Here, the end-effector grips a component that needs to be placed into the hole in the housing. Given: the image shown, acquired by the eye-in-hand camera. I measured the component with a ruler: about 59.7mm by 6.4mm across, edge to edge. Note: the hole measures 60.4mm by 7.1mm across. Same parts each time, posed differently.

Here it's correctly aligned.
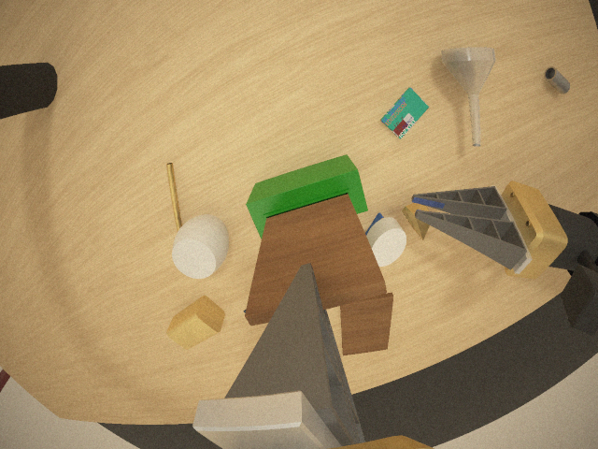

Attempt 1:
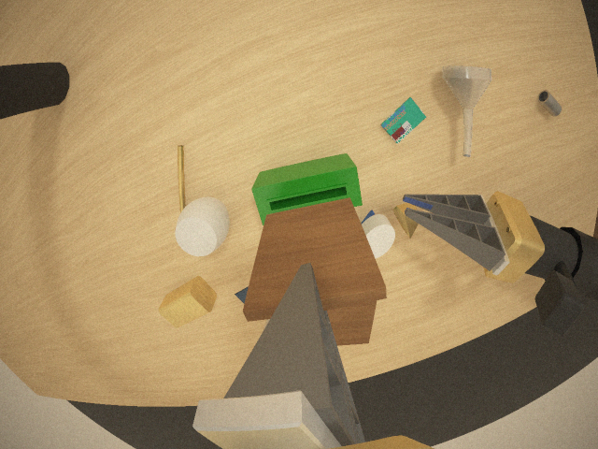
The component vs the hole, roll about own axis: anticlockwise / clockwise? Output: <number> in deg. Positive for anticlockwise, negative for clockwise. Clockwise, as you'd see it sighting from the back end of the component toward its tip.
0
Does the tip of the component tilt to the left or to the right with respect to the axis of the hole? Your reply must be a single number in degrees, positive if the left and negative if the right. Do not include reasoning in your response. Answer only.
0
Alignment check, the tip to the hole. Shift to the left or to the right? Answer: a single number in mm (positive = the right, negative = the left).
0

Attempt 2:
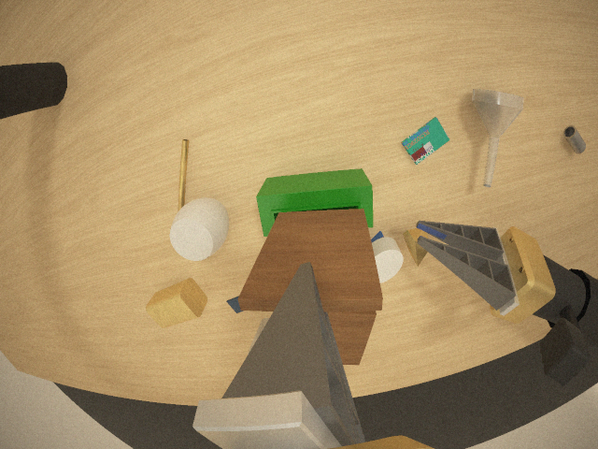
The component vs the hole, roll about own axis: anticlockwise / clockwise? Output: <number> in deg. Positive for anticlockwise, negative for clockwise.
-1
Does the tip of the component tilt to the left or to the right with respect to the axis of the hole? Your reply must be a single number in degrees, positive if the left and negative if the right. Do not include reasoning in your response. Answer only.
-4
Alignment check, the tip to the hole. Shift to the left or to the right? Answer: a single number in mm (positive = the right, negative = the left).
-4
